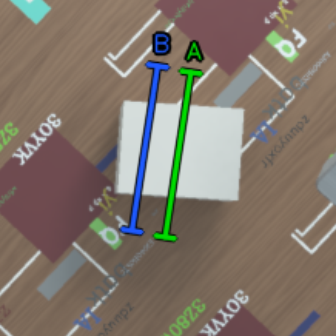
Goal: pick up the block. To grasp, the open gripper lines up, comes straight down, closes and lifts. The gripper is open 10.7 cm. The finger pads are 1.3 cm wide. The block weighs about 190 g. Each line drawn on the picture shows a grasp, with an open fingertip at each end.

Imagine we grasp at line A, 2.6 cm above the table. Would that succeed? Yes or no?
Yes
